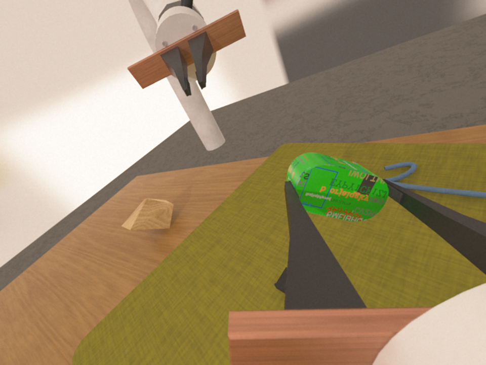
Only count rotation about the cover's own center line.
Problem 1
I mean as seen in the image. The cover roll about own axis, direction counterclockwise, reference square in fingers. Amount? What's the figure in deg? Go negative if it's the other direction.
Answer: -15
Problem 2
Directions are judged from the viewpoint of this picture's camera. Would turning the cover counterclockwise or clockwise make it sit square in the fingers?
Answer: Counterclockwise
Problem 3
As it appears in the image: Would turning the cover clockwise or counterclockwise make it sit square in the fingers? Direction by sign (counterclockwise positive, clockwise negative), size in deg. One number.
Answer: +15
